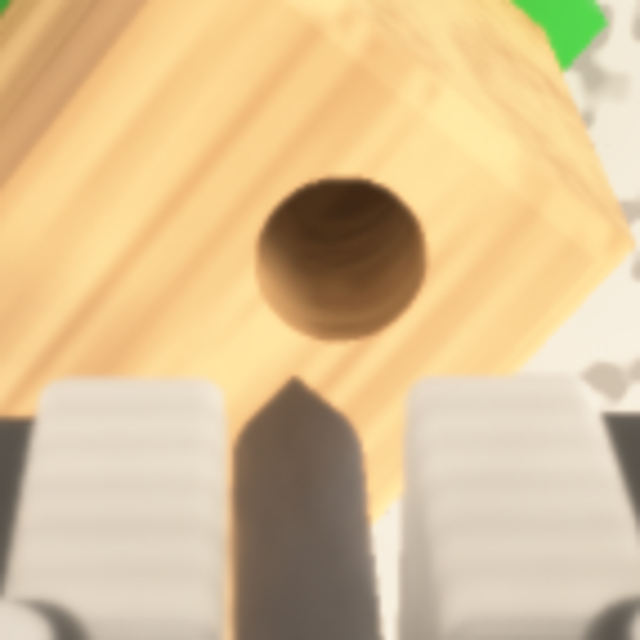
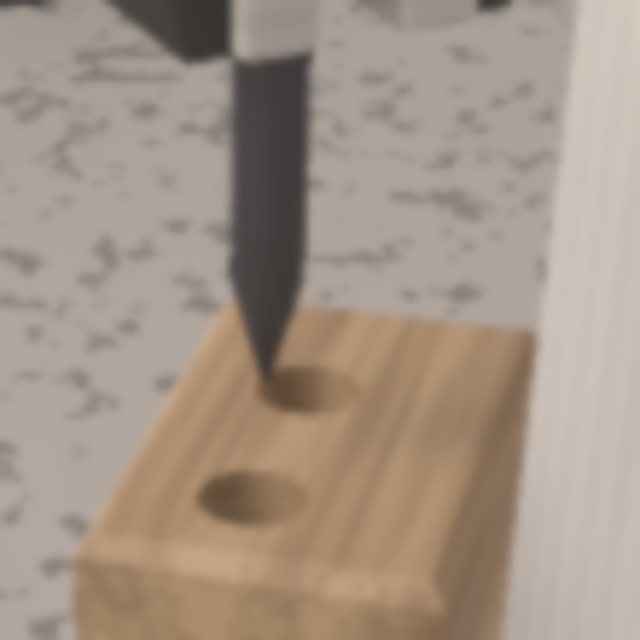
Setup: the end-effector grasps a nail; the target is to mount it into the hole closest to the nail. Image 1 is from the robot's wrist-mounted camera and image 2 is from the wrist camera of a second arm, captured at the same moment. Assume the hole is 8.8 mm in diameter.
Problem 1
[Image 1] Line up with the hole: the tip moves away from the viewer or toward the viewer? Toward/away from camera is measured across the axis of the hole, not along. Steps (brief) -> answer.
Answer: Image 1: tip at (294, 385), hole at (340, 260)
Image 2: tip at (264, 379), hole at (252, 497)
Let g be the gap along the axis, d the offset away from image 1's camera, and s the offset to the right in image 1
s ≈ -2.8 mm
In image 1 it looks 5.5 mm out along the axis: 0.35 g + 0.94 d + 0.03 s = 5.5
In image 2 it looks 9.2 mm out along the axis: 0.86 g + 0.44 d - 0.26 s = 9.2
Solving: g = 8.4 mm, d = 2.8 mm
Final answer: Toward
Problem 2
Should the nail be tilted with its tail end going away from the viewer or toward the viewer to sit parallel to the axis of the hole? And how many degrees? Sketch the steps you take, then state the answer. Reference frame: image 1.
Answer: If it were straight, the nail would be seen about 23° from end-on
It's seen about 22° from end-on
Its tail end leans 23 - 22 = 1° toward the viewer, so its tip points away from the viewer
Final answer: Away, 1°
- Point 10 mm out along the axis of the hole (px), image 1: (349, 335)
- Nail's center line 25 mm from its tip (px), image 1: (306, 628)
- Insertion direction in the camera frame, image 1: [0.02, -0.53, 0.85]
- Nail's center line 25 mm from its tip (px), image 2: (271, 81)
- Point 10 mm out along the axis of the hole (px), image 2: (253, 384)
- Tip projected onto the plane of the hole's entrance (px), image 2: (264, 472)
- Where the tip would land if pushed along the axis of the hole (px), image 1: (290, 320)
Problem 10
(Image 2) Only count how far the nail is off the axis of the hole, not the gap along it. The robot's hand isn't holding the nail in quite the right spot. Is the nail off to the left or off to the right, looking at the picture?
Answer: It's off to the right.
